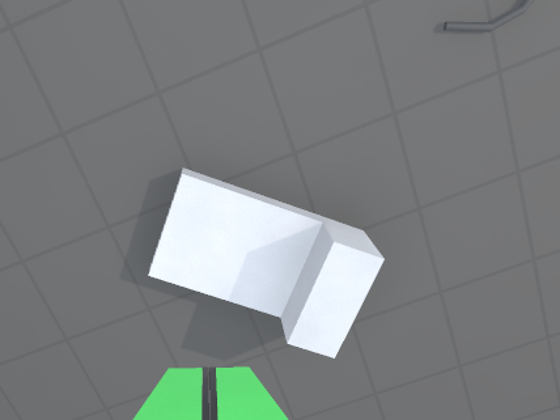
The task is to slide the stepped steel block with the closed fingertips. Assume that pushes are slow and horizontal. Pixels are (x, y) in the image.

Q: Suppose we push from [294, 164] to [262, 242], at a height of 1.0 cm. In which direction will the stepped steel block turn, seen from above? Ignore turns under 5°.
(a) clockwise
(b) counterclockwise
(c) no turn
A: b
